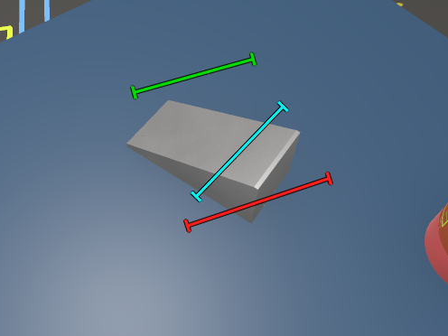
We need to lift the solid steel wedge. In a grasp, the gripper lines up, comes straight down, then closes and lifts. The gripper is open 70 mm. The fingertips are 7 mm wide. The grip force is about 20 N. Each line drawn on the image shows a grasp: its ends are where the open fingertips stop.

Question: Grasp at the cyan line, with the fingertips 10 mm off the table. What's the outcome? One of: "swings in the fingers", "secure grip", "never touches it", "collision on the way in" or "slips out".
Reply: secure grip
